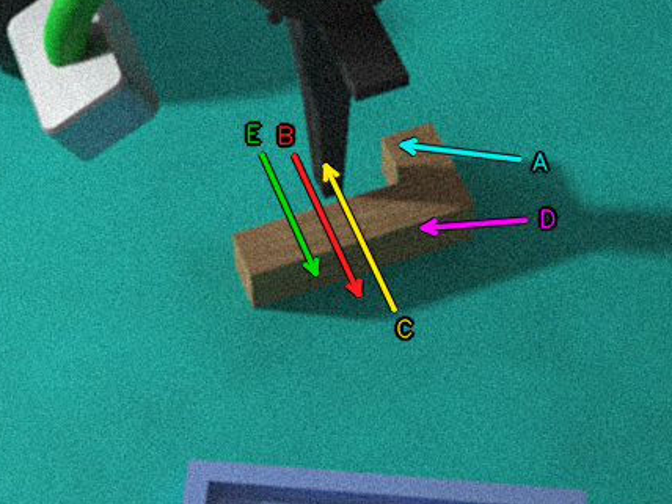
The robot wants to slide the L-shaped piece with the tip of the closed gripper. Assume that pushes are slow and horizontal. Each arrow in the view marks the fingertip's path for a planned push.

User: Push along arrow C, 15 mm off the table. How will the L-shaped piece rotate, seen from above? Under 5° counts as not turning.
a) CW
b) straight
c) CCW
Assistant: a
